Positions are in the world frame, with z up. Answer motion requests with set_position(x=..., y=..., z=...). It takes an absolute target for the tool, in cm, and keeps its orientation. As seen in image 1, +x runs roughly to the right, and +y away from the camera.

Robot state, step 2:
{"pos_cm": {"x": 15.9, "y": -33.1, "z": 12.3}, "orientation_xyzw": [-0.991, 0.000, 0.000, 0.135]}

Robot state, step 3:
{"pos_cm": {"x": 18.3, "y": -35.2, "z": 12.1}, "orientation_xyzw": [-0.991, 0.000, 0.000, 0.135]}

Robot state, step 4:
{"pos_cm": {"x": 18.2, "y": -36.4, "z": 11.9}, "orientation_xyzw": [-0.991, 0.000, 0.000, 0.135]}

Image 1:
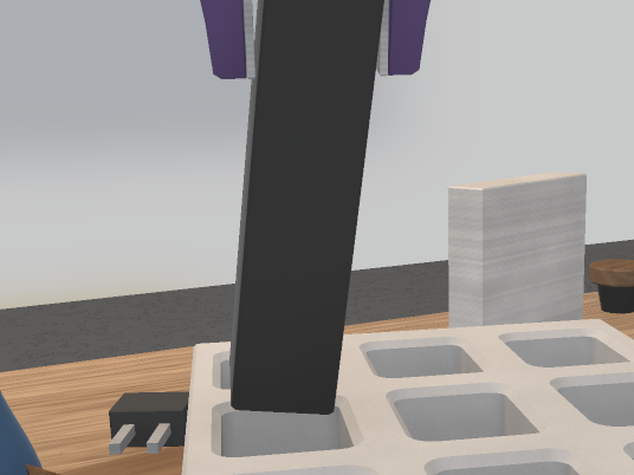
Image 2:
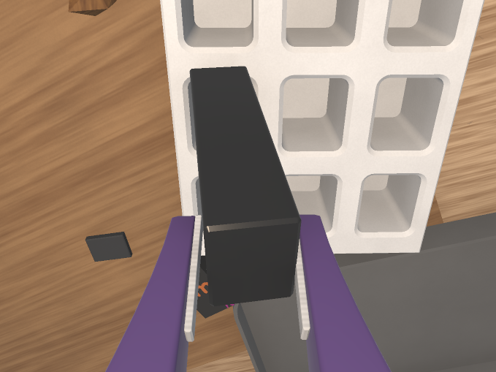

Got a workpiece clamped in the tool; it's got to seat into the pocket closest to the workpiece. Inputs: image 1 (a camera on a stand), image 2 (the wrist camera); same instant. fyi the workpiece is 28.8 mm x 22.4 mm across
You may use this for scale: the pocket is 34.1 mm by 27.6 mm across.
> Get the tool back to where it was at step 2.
set_position(x=15.9, y=-33.1, z=12.3)
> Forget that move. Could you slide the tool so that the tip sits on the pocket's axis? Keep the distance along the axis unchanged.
set_position(x=18.2, y=-37.4, z=11.9)
